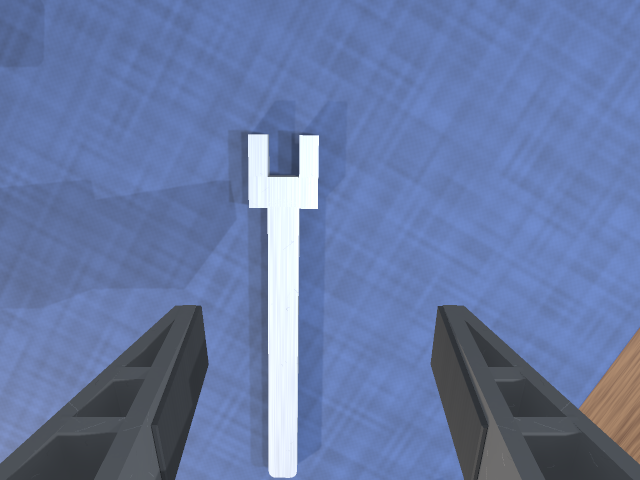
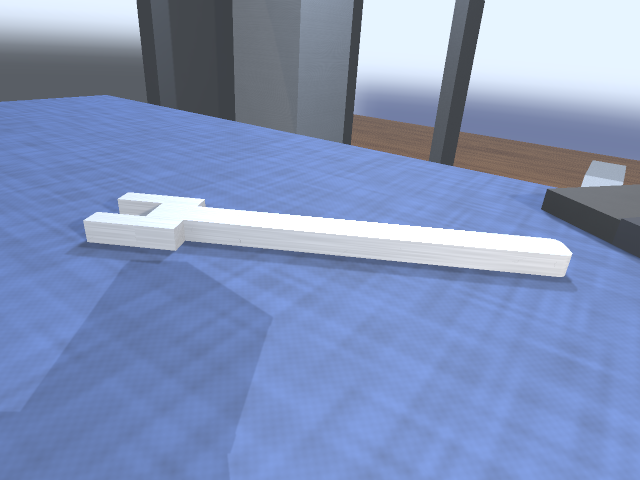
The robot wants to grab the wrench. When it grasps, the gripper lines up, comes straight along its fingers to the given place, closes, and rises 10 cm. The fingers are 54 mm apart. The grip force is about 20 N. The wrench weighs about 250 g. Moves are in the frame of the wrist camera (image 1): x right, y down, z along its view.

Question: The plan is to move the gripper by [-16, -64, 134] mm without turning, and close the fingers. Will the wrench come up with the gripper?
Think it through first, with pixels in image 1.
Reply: Open fingertips: [234, 157] and [342, 157]
Their height above the table: 7 mm
Way in: clear.
The fingers overlap it by 5 mm from their tips.
Width at the pads: 34 mm
Once gripped, the pads press on it head-on.
Weight: about 250 g
Center of mass: [283, 299]
The pads can hold that.
Answer: Yes

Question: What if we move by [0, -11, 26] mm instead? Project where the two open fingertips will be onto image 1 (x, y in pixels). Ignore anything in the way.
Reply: [225, 279] and [413, 279]

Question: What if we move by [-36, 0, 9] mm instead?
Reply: [71, 329] and [284, 329]

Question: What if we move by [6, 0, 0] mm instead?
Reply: [231, 335] and [460, 335]

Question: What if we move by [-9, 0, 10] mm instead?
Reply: [179, 327] and [389, 327]

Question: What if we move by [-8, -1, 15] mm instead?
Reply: [189, 321] and [392, 321]

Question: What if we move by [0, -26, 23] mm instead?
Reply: [223, 229] and [415, 229]

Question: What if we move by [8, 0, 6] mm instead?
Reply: [244, 331] and [461, 331]
